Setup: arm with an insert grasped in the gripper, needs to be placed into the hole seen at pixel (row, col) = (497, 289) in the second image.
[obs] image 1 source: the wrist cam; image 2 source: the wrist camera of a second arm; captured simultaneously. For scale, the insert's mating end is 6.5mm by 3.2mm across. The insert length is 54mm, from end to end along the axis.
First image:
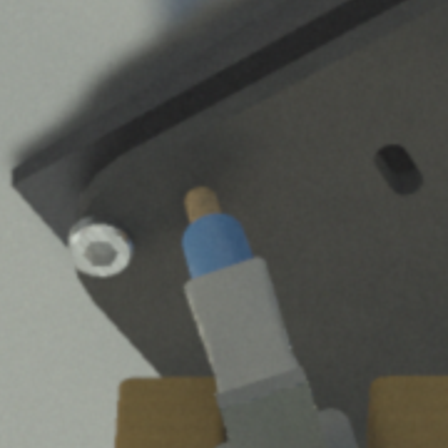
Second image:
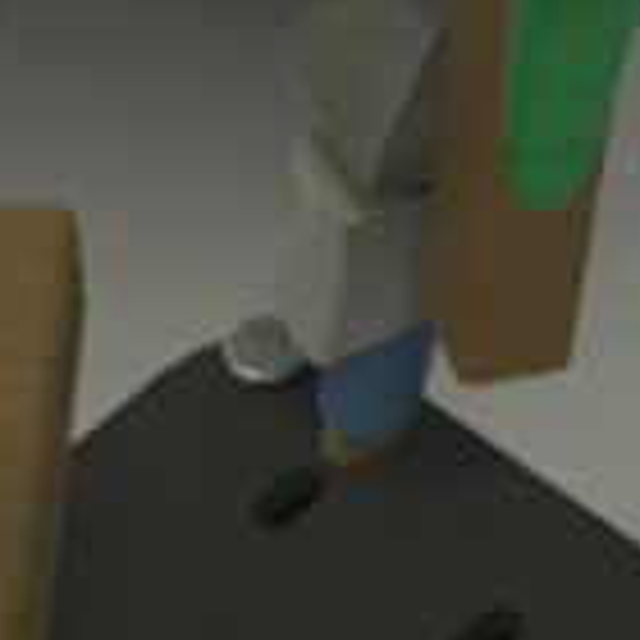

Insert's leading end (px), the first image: [204, 212]
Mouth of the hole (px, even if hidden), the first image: [231, 253]
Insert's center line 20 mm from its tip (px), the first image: [243, 331]
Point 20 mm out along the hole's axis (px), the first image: [237, 388]
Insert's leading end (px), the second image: [359, 440]
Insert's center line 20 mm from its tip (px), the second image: [395, 296]
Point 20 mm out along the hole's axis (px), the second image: [281, 326]
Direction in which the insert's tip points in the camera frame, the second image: [-0.13, 0.49, 0.86]
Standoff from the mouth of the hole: 1.3 mm
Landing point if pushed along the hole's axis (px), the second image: [359, 450]
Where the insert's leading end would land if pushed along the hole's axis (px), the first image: [204, 204]

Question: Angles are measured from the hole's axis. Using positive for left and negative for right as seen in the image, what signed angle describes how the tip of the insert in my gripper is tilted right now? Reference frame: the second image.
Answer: 7°

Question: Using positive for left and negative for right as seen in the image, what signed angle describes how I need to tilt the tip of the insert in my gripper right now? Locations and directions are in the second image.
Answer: -7°

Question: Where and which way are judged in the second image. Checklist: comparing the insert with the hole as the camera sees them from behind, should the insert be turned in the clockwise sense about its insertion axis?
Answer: No

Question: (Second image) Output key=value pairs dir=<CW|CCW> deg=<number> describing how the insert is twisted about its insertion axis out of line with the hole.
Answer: dir=CW deg=17

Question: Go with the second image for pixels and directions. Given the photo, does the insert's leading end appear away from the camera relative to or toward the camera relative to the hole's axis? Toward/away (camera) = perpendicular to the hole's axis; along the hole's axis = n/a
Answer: Away

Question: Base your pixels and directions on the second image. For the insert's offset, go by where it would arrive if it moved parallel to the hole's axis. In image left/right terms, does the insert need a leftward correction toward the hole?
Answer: Yes

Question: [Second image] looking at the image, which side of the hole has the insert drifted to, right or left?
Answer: right

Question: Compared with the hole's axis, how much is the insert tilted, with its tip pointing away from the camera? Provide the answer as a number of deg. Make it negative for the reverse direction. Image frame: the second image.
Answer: 8

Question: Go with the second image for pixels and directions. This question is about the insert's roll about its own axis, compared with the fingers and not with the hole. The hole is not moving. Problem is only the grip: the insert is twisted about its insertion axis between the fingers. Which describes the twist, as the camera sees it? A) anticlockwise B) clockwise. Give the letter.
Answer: A

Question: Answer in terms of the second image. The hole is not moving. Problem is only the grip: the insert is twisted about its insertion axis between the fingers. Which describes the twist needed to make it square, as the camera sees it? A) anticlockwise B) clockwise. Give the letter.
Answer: B
